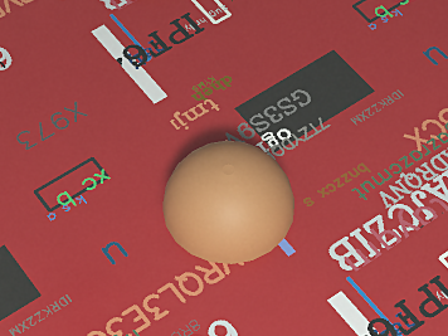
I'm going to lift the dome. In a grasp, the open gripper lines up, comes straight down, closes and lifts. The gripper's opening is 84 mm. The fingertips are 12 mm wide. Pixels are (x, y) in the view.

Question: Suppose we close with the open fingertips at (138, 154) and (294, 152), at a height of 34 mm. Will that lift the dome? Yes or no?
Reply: No
